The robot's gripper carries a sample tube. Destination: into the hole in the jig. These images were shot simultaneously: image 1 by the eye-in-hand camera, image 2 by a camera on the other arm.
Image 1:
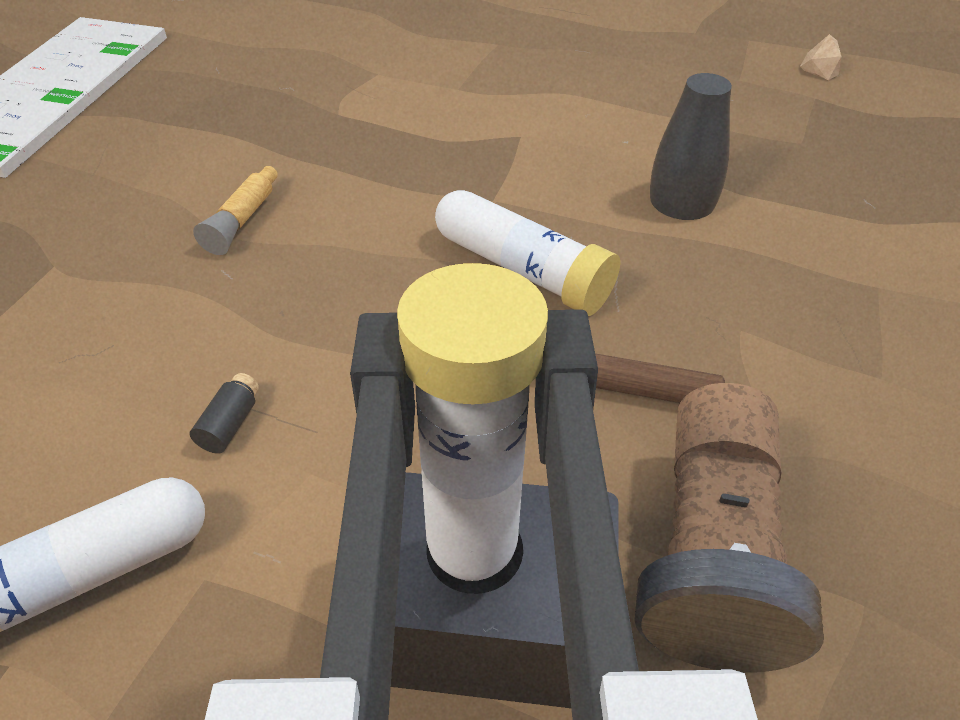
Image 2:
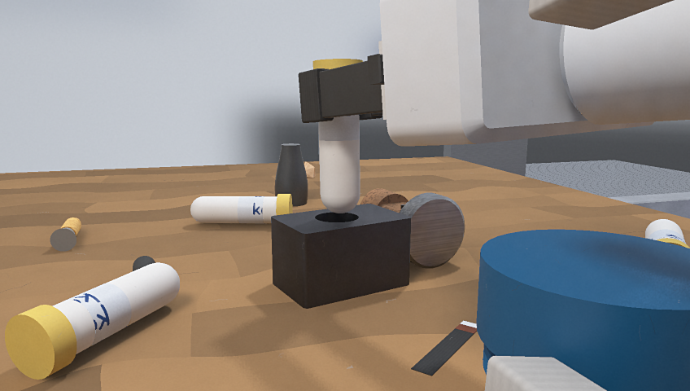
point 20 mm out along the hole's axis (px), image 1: [474, 505]
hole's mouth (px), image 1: [474, 548]
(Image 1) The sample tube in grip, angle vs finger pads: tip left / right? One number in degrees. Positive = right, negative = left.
-0.9
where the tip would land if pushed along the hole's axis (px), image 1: [472, 563]
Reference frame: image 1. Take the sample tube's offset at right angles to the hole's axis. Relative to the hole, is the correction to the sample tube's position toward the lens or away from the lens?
Away from the lens
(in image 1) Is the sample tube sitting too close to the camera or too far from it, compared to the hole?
Too close
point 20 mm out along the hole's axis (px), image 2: [336, 181]
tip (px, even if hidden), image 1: [472, 557]
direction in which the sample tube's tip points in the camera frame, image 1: [-0.01, 0.71, 0.71]
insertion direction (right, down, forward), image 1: [0.00, 0.68, 0.74]
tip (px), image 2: [340, 212]
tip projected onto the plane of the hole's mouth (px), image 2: [340, 218]
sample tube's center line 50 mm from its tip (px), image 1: [472, 423]
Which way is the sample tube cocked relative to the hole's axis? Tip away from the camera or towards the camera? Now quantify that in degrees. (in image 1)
towards, 2.3°
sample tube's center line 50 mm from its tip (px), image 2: [338, 119]
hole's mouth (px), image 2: [336, 217]
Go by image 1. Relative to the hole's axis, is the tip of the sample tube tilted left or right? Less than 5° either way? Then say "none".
none
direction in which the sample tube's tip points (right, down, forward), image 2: [0.02, 0.99, 0.16]
